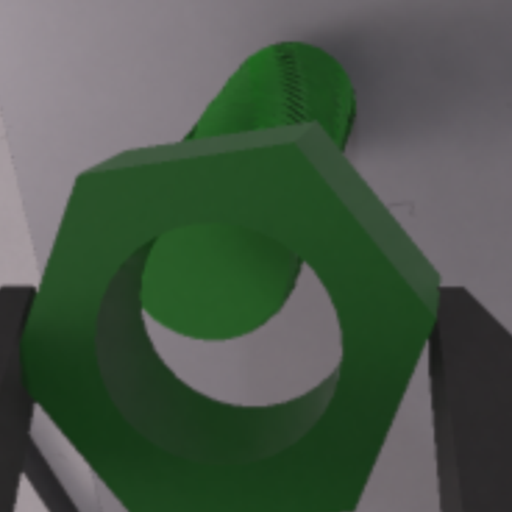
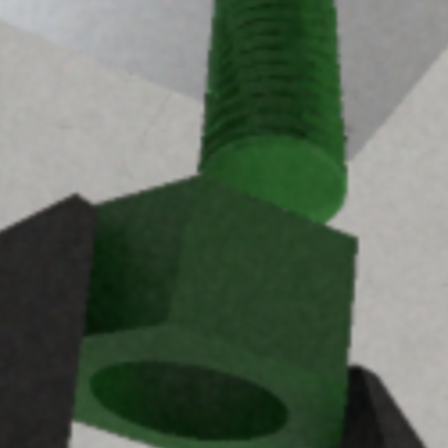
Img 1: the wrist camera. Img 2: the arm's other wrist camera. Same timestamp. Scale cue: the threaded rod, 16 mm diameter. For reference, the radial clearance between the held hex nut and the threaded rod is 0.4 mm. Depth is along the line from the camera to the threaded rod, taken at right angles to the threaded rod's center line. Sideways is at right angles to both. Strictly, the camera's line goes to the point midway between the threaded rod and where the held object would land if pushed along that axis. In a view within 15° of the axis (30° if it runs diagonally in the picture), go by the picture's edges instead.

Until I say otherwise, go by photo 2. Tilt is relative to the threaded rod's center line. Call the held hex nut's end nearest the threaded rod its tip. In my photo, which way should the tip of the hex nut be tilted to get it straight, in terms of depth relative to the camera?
Away from the camera
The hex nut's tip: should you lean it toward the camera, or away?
away
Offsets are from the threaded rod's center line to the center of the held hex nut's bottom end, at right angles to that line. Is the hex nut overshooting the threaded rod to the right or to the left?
left
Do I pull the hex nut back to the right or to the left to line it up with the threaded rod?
right
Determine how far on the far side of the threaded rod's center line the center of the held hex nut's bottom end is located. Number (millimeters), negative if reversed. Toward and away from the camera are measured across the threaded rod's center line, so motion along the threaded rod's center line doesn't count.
-2
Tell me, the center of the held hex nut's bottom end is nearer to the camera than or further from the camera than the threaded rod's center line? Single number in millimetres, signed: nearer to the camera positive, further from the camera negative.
2
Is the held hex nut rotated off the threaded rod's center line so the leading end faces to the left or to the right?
right
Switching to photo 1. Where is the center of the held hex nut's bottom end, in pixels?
[248, 300]
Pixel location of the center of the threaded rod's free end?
[205, 259]
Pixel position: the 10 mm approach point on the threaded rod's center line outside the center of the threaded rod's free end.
[180, 303]
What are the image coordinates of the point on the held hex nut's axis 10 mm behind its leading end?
[225, 333]
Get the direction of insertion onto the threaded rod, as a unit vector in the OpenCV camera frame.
[0.12, -0.30, 0.95]
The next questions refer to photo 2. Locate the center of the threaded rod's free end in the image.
[271, 195]
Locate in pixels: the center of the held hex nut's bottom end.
[213, 269]
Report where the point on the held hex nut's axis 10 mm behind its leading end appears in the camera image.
[195, 367]
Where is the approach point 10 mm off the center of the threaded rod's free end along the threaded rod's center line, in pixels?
[270, 273]
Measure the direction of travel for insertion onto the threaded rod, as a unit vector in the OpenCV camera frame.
[0.06, -0.59, 0.80]
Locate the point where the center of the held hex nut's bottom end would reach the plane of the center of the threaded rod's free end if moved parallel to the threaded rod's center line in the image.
[220, 176]
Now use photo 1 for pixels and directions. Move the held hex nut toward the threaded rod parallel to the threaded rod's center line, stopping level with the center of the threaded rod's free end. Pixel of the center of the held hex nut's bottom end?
[270, 249]
